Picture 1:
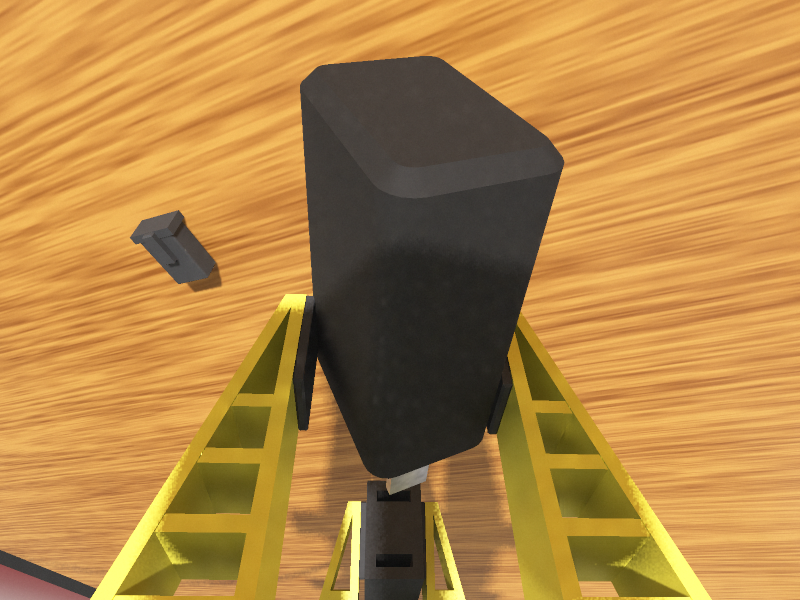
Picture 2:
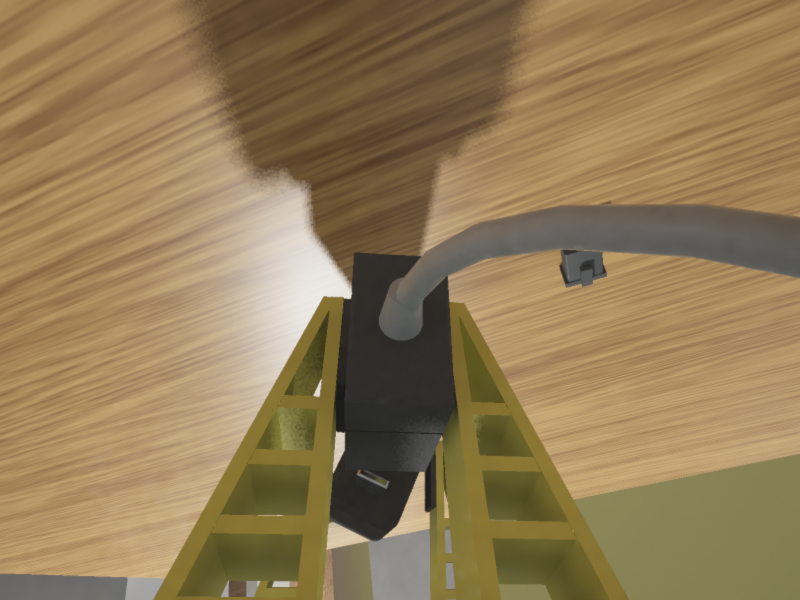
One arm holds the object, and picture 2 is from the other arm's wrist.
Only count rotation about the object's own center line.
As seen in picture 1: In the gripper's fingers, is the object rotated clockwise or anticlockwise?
anticlockwise
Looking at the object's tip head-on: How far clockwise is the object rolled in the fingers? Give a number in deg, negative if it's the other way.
23
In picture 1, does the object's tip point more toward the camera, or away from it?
away
